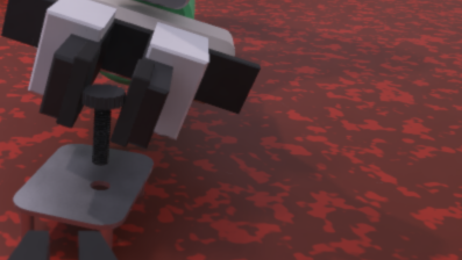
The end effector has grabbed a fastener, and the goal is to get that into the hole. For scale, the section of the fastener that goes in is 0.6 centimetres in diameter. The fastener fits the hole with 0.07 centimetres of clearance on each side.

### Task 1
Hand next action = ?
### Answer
It's lined up and straight, so slide it straight in.
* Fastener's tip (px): (100, 162)
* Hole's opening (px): (100, 185)
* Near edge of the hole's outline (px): (99, 190)
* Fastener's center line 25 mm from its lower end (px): (103, 94)
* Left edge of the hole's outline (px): (89, 185)
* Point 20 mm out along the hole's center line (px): (102, 134)
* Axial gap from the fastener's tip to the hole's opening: 9.4 mm
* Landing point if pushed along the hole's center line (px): (99, 185)
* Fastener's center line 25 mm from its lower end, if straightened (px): (103, 93)
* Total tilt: 0.0°
